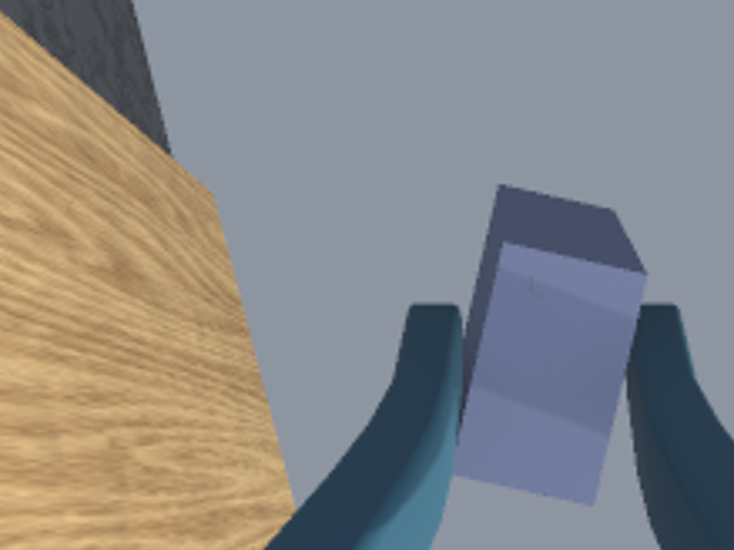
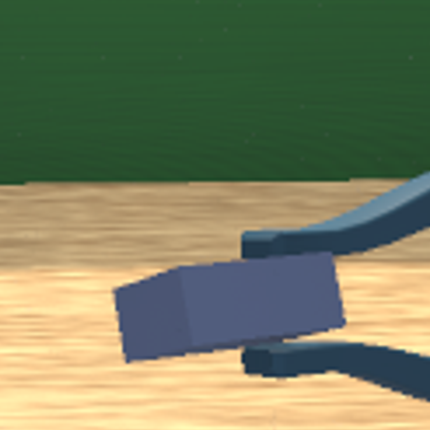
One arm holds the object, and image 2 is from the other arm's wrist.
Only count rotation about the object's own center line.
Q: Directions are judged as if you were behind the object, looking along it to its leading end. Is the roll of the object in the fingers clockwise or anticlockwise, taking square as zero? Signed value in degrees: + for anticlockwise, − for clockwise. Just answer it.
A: -13
